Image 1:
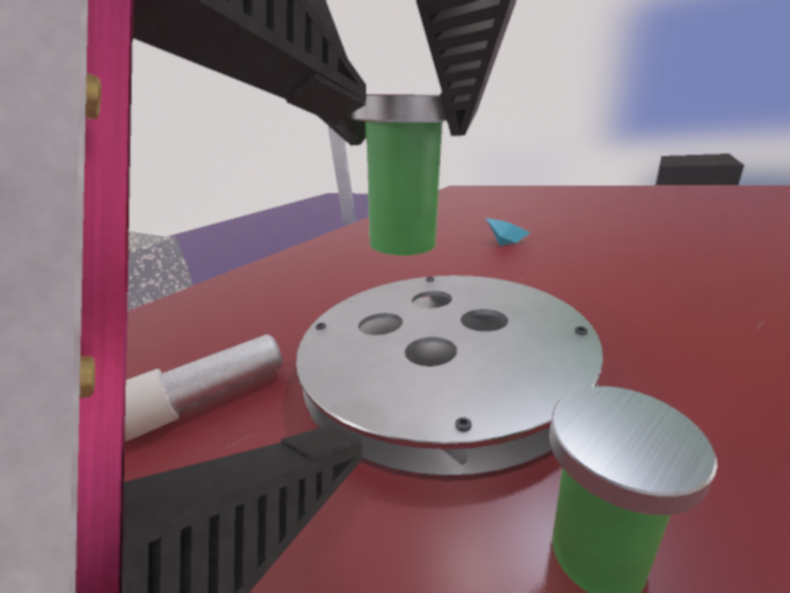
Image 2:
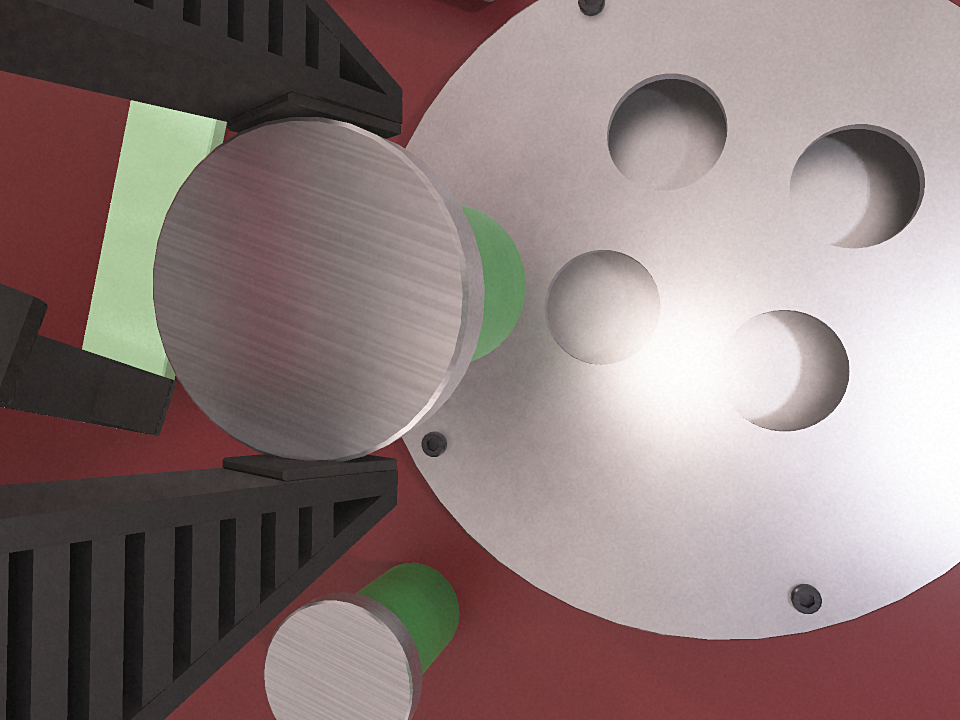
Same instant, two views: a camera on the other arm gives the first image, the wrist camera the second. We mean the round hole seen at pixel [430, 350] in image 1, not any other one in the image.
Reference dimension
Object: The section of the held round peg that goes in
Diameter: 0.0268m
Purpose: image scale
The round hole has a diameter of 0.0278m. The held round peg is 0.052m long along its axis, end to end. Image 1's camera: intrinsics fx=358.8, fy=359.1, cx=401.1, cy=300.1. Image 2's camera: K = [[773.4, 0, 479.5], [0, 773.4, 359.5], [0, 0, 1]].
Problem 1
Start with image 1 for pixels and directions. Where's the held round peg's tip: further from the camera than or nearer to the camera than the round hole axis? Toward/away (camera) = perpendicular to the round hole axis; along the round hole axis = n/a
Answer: nearer
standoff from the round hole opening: 64.1 mm
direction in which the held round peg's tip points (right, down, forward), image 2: [0.25, -0.11, 0.96]

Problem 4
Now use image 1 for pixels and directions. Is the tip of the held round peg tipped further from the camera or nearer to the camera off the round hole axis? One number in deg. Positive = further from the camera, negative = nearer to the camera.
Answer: 3

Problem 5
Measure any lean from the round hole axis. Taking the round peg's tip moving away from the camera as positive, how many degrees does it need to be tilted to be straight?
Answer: -3°

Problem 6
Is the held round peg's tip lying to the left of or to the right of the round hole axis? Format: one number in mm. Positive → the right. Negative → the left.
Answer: -9.1

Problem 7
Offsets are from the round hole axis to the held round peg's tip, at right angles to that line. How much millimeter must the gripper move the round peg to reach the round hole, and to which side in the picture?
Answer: 9.1 mm to the right
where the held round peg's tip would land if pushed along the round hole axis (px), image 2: [523, 310]

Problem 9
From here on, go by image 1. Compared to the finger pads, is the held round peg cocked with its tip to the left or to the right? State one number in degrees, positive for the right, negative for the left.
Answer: -7

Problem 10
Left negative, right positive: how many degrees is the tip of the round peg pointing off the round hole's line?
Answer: -6°

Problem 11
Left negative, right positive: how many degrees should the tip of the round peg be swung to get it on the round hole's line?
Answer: 6°
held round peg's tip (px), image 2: [447, 285]
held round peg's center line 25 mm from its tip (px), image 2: [394, 288]
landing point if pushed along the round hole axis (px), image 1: [414, 371]
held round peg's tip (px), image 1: [402, 243]
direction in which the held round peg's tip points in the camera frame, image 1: [-0.01, 0.88, 0.48]
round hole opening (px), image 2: [601, 307]
